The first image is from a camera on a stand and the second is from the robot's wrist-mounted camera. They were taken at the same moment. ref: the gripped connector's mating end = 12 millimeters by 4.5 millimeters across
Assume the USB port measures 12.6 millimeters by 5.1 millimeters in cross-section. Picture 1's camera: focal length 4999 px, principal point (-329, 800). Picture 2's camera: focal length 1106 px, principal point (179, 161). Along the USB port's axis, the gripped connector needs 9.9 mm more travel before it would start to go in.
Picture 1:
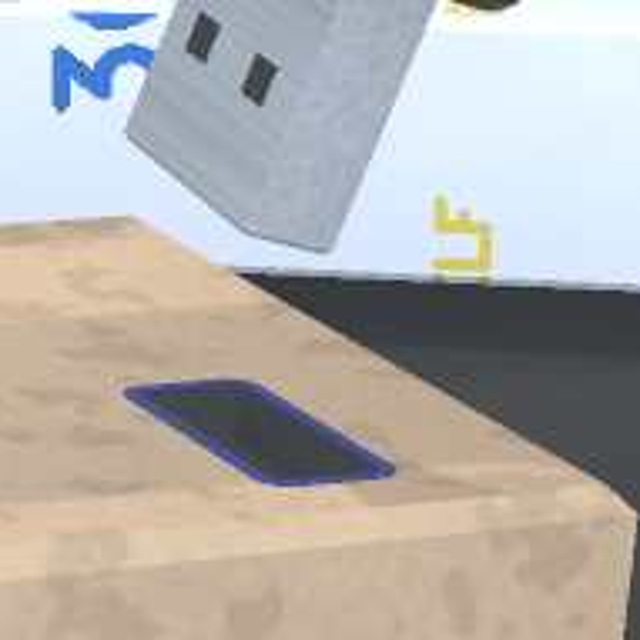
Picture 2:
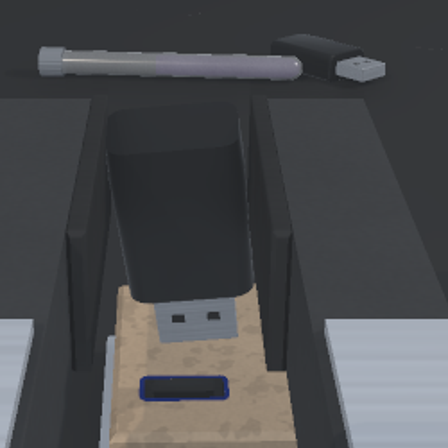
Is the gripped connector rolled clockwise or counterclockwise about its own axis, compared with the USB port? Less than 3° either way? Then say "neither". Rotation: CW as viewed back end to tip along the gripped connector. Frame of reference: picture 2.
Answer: neither

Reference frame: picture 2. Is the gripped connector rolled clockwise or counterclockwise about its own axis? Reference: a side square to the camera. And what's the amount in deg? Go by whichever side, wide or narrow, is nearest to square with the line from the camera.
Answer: clockwise, 4°

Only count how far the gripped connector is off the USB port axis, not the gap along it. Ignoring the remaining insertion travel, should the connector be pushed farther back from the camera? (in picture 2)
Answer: No.

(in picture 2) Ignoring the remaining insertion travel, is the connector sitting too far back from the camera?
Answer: Yes.

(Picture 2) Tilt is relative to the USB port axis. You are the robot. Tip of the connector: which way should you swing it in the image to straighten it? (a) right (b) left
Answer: b

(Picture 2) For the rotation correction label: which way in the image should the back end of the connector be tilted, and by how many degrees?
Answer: Right, 5°

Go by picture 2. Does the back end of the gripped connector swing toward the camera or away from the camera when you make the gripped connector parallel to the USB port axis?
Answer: away
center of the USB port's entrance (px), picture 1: (257, 431)
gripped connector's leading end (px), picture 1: (223, 195)
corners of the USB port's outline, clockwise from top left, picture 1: (135, 393), (238, 383), (384, 471), (277, 482)
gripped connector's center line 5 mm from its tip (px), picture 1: (268, 86)
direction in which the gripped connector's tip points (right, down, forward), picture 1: [-0.34, 0.88, 0.34]
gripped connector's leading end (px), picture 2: (198, 330)
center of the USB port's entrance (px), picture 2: (184, 388)
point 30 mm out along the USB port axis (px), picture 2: (184, 218)
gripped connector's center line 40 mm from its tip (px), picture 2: (172, 132)
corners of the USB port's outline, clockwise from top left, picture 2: (144, 378), (223, 377), (224, 397), (143, 398)
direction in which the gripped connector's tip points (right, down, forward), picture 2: [0.10, 0.75, 0.66]
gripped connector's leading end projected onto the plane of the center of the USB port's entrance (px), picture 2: (198, 382)
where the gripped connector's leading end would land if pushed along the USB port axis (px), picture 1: (204, 418)
